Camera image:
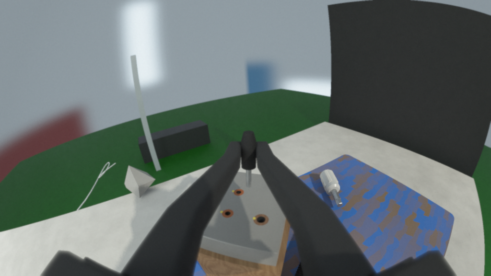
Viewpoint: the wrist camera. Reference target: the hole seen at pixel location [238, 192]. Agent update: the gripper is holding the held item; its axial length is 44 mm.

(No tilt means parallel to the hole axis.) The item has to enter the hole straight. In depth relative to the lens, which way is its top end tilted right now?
Away from the lens
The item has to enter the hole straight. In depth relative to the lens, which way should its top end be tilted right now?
Toward the lens
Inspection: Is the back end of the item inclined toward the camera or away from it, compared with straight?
The back end is inclined 4° away from the camera.
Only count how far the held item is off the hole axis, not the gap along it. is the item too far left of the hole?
no
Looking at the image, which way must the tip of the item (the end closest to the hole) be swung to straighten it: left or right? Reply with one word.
right
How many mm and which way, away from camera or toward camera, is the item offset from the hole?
7.6 mm toward the camera.
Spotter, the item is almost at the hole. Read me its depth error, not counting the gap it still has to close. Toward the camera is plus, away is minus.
+7.6 mm
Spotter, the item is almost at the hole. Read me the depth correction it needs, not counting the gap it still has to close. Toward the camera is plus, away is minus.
-7.6 mm
